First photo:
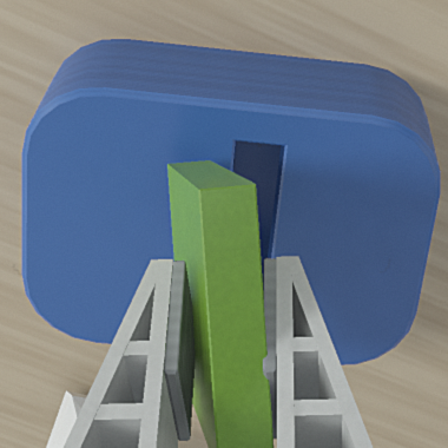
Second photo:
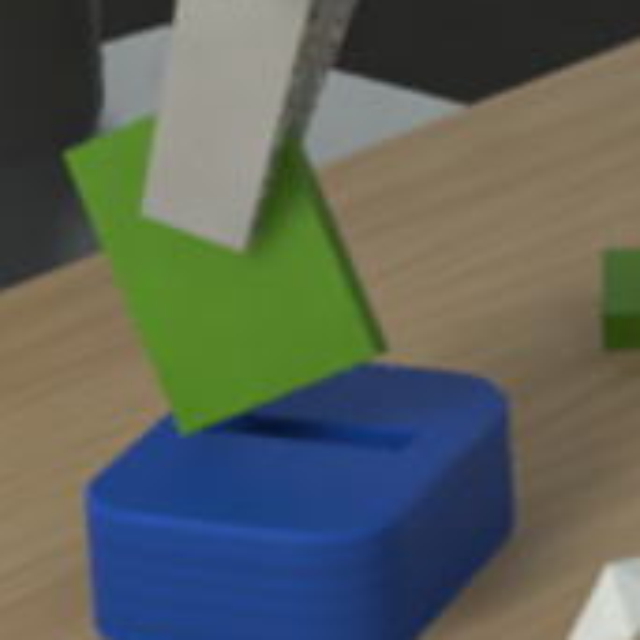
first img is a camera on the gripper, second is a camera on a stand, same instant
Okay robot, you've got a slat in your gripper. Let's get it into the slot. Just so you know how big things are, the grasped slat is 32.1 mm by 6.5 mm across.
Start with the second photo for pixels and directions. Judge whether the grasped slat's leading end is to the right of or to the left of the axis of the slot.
Left

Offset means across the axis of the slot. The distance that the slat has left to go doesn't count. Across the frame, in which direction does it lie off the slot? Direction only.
left

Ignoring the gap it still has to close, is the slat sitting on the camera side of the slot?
Yes

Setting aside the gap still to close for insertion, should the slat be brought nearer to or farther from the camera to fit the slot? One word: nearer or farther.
farther

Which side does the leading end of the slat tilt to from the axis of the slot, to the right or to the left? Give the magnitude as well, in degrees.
Right, 19°

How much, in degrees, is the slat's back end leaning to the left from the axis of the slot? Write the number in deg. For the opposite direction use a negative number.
+19

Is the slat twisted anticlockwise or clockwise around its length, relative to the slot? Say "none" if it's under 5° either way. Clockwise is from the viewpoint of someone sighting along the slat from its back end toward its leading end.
Anticlockwise

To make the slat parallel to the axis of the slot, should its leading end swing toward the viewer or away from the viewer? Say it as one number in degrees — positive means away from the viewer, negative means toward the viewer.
+20
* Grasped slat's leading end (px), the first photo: (195, 266)
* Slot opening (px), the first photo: (250, 236)
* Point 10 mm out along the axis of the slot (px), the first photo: (247, 272)
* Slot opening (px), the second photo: (303, 429)
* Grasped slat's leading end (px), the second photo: (285, 394)
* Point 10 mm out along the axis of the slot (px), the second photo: (299, 364)
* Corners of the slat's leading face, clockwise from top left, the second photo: (181, 436), (196, 429), (390, 350), (377, 357)
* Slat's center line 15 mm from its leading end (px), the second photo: (244, 297)
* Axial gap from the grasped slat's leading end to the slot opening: 0.0085 m
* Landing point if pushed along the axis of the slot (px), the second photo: (289, 449)
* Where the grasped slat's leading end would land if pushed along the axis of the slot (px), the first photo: (200, 236)
